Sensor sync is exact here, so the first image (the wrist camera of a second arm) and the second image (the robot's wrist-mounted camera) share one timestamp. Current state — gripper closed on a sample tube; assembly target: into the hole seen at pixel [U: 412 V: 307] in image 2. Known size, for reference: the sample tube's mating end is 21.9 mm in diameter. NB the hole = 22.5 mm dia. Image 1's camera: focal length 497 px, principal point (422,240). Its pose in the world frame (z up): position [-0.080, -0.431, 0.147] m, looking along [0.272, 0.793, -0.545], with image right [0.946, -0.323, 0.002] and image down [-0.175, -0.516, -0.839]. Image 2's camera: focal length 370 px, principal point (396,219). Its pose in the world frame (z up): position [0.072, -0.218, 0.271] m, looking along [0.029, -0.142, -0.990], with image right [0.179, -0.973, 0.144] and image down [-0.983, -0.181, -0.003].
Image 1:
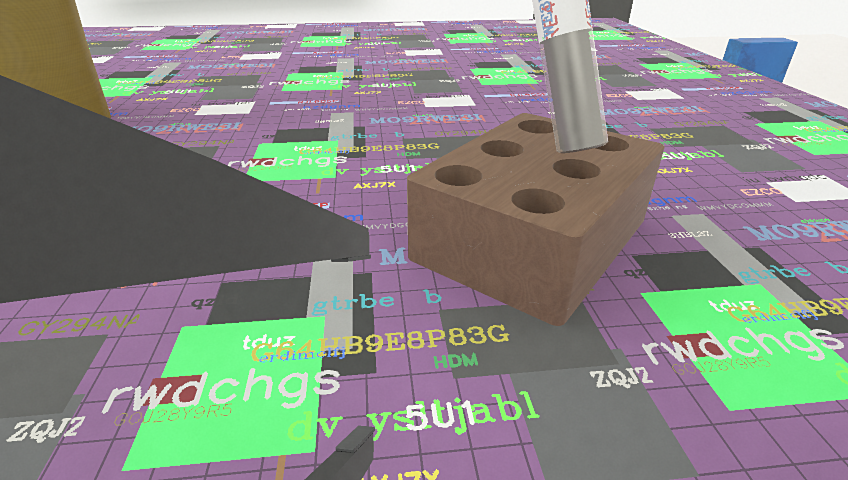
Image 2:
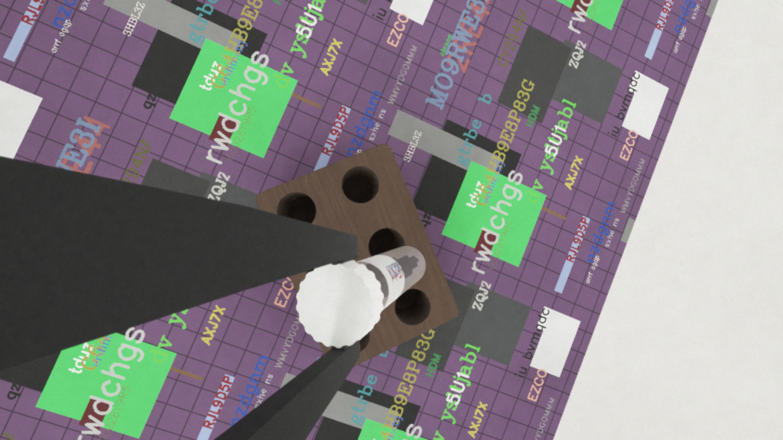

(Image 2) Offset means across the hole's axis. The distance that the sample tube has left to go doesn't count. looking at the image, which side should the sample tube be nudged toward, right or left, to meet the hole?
right
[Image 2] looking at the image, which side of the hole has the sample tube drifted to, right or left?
left
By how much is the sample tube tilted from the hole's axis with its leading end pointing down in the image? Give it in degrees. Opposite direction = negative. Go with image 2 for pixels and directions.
-1
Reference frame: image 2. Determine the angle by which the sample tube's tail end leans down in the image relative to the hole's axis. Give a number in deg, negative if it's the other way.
1
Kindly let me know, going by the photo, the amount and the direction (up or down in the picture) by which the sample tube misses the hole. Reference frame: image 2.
Up, 28.0 mm
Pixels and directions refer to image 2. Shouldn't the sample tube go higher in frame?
No
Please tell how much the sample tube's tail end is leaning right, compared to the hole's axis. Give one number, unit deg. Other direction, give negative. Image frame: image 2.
-24
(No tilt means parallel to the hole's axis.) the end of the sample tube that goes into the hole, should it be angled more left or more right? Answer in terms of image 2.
left
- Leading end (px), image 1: (582,148)
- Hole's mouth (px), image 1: (537,200)
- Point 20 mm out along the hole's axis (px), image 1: (544,157)
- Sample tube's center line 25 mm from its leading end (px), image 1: (573,91)
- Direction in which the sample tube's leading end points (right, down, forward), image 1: [0.22, 0.95, 0.21]
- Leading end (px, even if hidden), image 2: (407,264)
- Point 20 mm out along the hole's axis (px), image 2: (419,315)
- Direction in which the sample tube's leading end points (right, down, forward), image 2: [0.27, -0.02, 0.96]
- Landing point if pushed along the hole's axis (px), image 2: (402,261)
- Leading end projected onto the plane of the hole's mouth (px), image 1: (576,180)
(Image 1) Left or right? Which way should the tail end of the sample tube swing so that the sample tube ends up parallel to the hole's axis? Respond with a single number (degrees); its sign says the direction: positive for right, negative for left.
18
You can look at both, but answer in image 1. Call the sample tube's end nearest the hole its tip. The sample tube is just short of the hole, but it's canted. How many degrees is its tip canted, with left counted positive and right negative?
-18°
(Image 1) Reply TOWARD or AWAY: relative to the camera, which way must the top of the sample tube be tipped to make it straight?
TOWARD
